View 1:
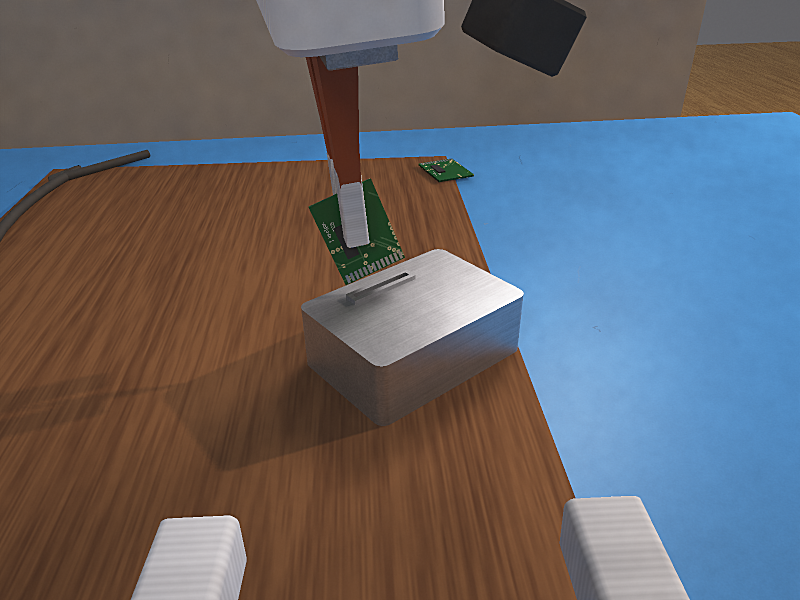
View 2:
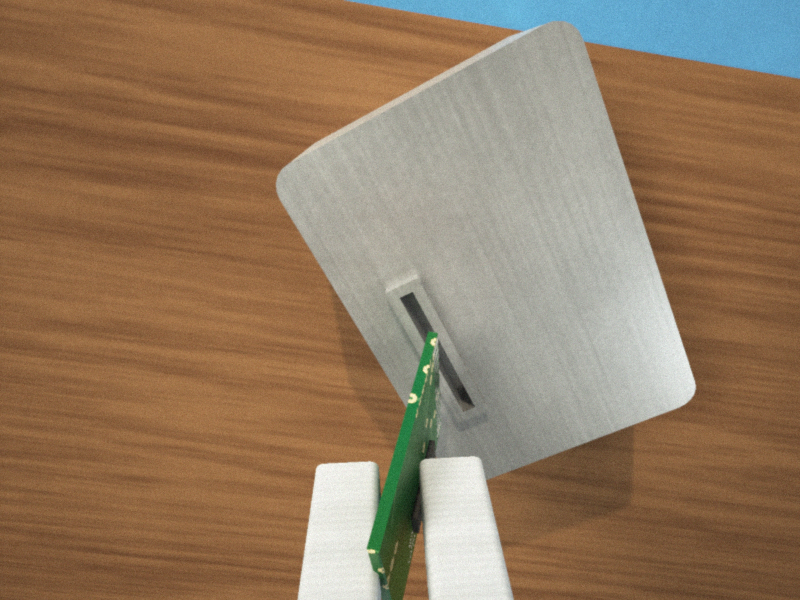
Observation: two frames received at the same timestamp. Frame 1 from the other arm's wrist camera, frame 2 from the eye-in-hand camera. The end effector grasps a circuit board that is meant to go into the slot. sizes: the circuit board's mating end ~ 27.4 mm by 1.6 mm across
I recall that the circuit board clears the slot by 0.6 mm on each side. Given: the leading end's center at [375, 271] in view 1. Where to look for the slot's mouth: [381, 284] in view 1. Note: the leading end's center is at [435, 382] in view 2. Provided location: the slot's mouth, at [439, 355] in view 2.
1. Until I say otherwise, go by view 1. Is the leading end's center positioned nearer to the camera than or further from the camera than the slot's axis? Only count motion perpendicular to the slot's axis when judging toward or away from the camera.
Further

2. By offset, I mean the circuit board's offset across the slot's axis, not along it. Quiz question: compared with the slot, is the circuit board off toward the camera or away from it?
Away from it

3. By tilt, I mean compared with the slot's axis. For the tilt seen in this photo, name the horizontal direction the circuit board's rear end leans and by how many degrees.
Left, 21°

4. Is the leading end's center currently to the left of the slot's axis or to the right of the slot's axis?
Left

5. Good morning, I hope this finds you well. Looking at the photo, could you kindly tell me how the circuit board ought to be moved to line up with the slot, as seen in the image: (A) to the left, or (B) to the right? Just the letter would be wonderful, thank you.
B

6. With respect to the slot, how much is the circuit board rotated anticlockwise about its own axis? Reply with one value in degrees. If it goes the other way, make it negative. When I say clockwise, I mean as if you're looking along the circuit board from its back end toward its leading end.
-25

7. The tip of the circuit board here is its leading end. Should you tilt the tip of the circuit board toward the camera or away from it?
away

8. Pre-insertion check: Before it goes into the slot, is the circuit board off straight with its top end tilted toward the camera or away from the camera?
Its top end is tilted 11° away from the camera.
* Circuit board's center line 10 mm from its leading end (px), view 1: [365, 250]
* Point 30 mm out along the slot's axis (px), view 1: [379, 219]
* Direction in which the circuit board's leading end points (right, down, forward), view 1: [0.38, 0.85, 0.36]
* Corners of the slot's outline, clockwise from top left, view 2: [399, 297], [412, 291], [475, 407], [463, 412]
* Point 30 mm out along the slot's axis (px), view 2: [453, 463]
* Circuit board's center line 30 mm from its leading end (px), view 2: [394, 547]
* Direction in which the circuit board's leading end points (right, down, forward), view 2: [0.24, -0.67, 0.70]
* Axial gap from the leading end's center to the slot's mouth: 0.61 cm
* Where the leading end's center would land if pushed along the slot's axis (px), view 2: [433, 365]
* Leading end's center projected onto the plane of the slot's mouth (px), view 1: [375, 283]
